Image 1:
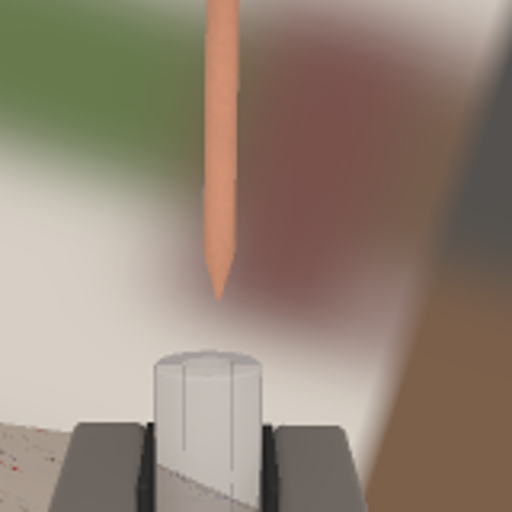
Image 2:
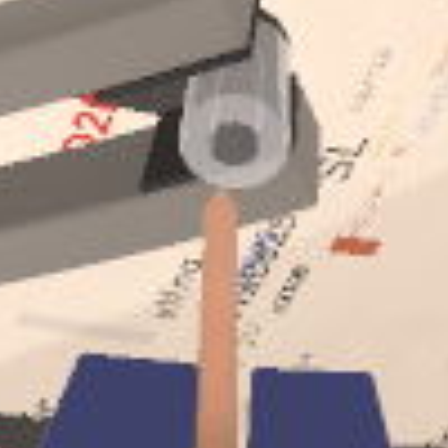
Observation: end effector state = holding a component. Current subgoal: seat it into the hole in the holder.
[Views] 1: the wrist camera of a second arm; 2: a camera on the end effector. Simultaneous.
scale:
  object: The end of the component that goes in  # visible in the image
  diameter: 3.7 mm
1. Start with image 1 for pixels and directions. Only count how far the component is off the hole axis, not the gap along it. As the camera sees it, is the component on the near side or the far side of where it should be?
the near side
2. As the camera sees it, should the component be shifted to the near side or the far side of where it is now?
the far side
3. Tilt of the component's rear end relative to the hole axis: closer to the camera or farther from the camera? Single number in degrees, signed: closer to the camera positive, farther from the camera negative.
-2
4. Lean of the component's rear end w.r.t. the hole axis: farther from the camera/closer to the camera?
farther
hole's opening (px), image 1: x=207, y=363
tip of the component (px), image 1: x=218, y=299
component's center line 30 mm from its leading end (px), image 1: x=222, y=30
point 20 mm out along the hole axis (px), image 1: x=207, y=196
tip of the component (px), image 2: x=221, y=189
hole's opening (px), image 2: x=234, y=144
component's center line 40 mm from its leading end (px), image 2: x=216, y=400
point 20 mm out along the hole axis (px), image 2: x=227, y=227
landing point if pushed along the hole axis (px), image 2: x=224, y=156
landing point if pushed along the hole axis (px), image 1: x=218, y=366
